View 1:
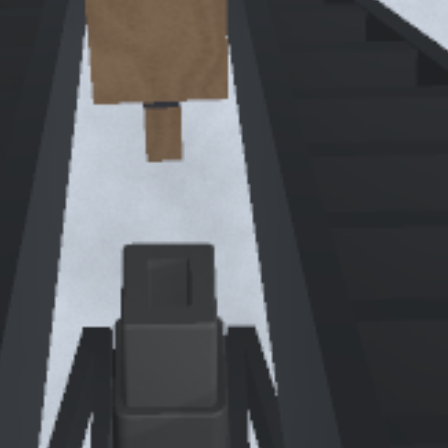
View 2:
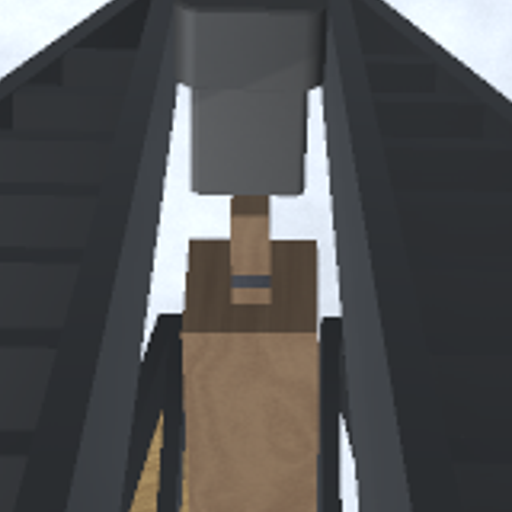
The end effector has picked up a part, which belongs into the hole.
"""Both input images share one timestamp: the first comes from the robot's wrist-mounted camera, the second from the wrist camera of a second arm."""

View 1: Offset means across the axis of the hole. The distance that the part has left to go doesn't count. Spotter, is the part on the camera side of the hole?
No
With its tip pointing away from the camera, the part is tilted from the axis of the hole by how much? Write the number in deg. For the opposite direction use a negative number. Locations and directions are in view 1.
0.0
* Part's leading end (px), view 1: (164, 143)
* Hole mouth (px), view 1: (168, 282)
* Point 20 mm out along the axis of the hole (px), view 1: (167, 161)
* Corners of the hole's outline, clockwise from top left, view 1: (147, 259), (190, 258), (191, 306), (146, 307)
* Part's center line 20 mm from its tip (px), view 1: (158, 15)
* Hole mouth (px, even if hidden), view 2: (248, 154)
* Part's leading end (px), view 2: (250, 196)
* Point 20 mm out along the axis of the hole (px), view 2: (244, 295)
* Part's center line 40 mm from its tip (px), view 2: (254, 440)
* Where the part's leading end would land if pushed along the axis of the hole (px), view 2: (252, 99)
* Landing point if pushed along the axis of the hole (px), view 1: (165, 225)
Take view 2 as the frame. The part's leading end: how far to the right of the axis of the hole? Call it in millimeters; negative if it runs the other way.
+0.4
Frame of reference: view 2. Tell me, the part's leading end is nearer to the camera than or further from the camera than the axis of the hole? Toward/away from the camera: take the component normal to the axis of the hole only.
Further
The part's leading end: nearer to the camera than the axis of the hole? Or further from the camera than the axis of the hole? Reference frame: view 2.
Further
